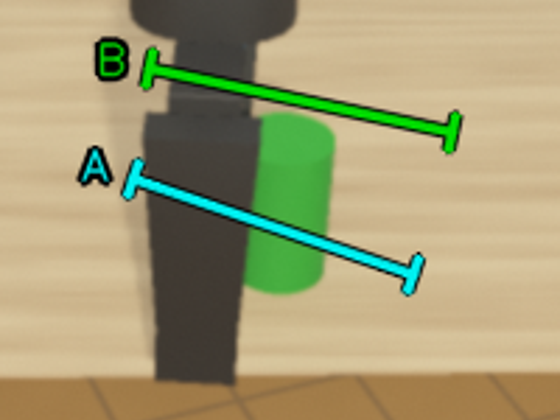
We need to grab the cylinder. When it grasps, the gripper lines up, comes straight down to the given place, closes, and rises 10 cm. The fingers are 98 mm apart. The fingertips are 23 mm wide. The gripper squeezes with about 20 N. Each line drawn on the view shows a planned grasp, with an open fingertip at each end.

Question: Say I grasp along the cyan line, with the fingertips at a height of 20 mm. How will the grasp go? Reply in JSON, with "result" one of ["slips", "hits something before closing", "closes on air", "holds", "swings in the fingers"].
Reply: {"result": "holds"}
